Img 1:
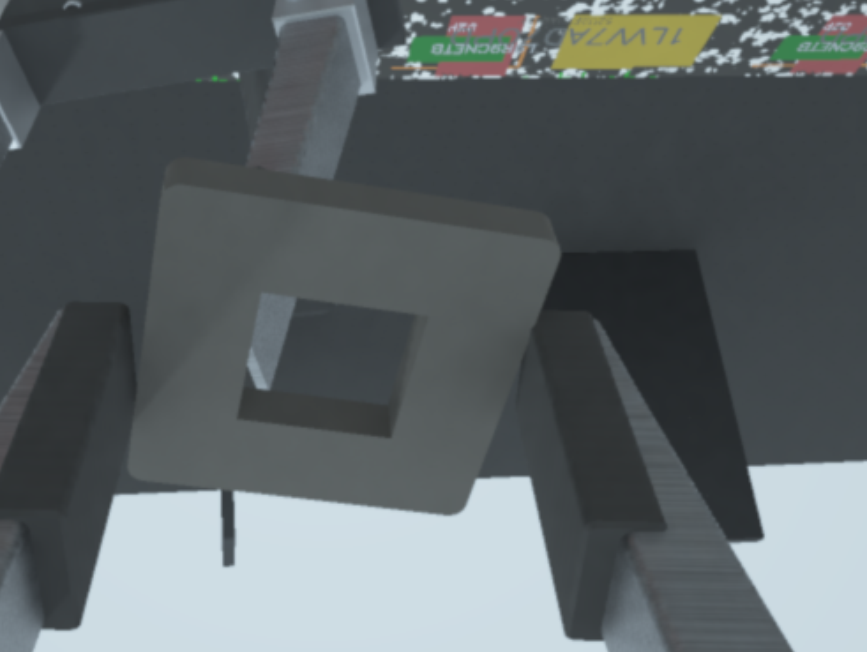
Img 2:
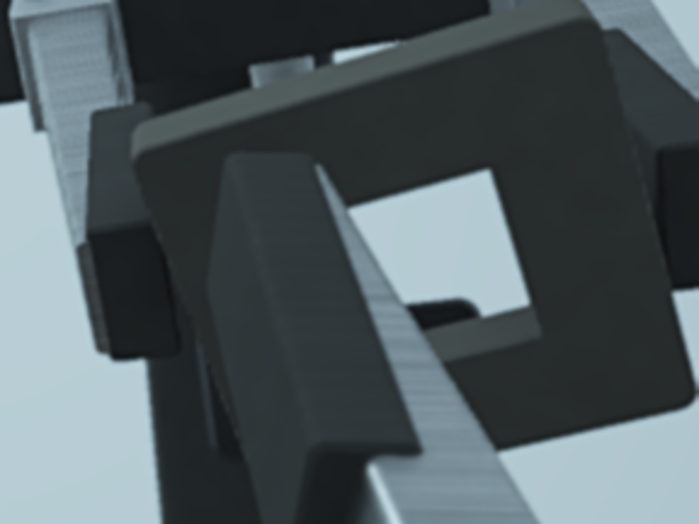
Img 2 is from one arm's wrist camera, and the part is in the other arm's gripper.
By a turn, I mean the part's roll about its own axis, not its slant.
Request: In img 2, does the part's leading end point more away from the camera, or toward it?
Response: toward
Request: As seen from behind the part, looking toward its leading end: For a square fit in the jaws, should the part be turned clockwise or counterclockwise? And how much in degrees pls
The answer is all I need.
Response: counterclockwise, 10.1°
